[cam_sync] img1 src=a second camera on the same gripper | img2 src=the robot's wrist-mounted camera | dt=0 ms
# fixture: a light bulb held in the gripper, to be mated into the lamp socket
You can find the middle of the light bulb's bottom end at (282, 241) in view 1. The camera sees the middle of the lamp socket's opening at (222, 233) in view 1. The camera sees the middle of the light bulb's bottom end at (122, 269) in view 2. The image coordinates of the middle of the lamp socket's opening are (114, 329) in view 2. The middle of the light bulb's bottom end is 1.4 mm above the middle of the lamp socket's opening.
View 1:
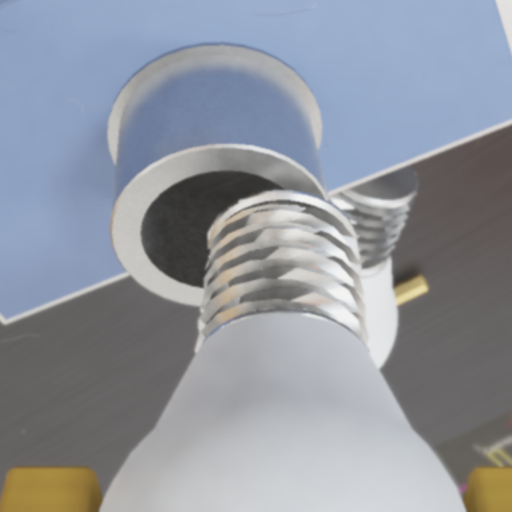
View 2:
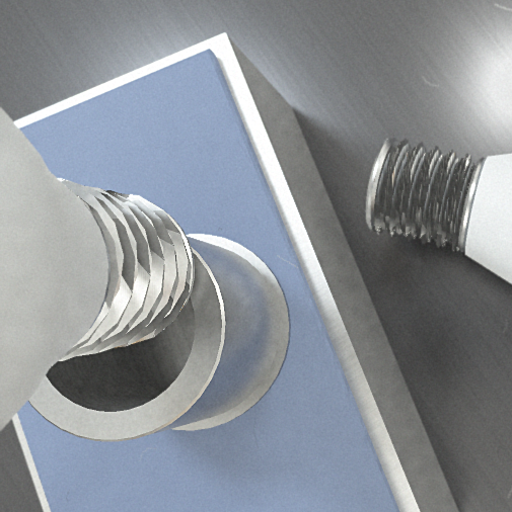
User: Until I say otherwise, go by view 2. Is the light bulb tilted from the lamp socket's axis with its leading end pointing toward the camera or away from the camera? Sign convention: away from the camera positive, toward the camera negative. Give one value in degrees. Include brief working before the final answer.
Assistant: If it were straight, the light bulb would be seen about 32° from end-on
It's seen about 30° from end-on
Its back end leans 32 - 30 = 2° toward the camera, so its leading end points away from the camera
=> 2
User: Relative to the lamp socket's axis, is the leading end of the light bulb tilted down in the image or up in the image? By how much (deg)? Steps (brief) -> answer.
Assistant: Leading end at (122, 269)
20 mm back along its center line: (39, 269)
If it were straight, that would be at (36, 254)
The difference has a component of 14.9 px down in the image
At about 7.29 px/mm, that's 14.9 / 7.29 = 2.0 mm
Its back end leans asin(2.0 / 20) = 6° that way, so its leading end points up in the image
=> 6° up
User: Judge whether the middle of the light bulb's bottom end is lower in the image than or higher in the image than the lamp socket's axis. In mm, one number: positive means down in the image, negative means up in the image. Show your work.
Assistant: Leading end at (122, 269), lamp socket at (114, 329)
Gap along the axis ≈ 1.4 mm
Pushed straight in, it lands at (127, 270)
Its miss has a component of 59.9 px up in the image
Scale that way ≈ 5.9 px/mm
Offset = 59.9 / 5.9 = 10.2 mm
=> -10.2
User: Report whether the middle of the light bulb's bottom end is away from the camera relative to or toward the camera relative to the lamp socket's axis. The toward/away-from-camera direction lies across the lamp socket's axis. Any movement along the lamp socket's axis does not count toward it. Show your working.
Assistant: View 2: leading end at (122, 269), lamp socket at (114, 329)
View 1: leading end at (282, 241), lamp socket at (222, 233)
Let g be the gap along the axis, d the offset away from view 2's camera, and s the offset downward in view 2
s ≈ -10.2 mm
In view 2 it looks -0.5 mm out along the axis: 0.52 g + 0.85 d + 0.07 s = -0.5
In view 1 it looks 2.2 mm out along the axis: 0.69 g - 0.72 d - 0.07 s = 2.2
Solving: g = 1.5 mm, d = -0.7 mm
=> Toward
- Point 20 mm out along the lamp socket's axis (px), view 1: (229, 326)
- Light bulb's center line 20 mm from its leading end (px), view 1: (282, 337)
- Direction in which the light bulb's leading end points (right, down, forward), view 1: [0.00, -0.63, 0.77]
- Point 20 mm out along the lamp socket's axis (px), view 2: (27, 327)
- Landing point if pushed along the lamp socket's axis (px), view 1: (282, 236)
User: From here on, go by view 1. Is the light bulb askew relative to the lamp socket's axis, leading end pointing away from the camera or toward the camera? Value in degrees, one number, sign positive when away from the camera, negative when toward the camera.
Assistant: -1
